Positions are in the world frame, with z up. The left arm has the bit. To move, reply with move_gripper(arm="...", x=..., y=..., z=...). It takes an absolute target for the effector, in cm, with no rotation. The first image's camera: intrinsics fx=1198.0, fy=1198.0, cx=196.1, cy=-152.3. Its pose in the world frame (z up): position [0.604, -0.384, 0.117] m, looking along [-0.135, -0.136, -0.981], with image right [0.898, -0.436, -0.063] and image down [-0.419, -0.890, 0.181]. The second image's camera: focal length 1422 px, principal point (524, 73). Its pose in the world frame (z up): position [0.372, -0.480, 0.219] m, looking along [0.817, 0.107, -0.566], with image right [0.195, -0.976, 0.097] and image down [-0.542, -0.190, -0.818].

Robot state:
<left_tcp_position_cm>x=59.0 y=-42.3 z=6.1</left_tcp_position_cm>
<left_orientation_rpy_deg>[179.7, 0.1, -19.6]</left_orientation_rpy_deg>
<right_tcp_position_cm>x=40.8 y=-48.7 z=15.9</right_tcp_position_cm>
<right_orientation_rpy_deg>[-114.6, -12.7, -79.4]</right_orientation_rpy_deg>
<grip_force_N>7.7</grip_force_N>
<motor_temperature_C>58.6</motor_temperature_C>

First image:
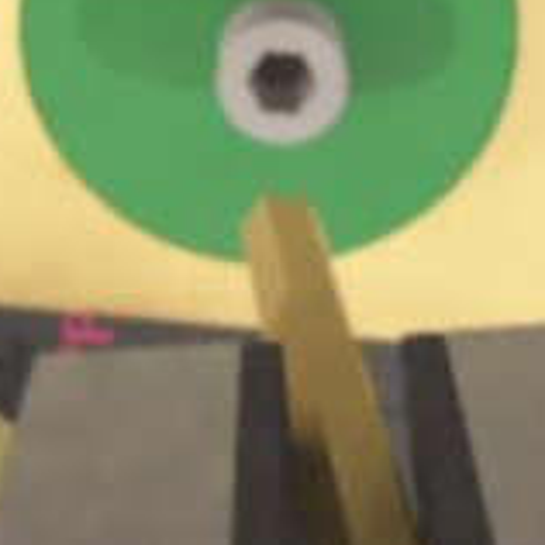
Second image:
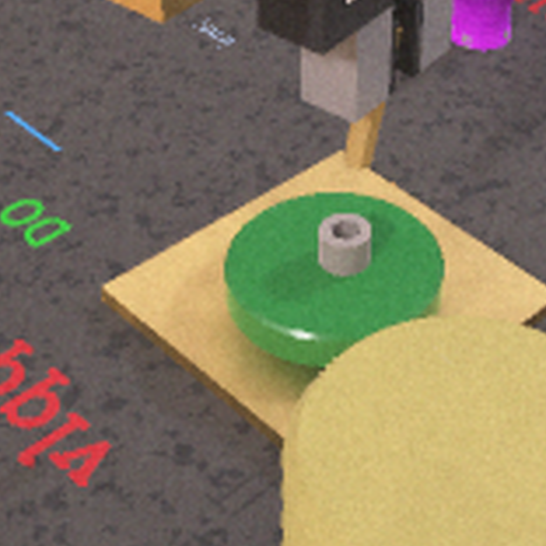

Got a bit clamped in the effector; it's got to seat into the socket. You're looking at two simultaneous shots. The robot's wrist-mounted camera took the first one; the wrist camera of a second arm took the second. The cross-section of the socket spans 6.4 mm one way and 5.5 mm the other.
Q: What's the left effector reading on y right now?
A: -42.3

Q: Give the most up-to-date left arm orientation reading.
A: [179.7, 0.1, -19.6]
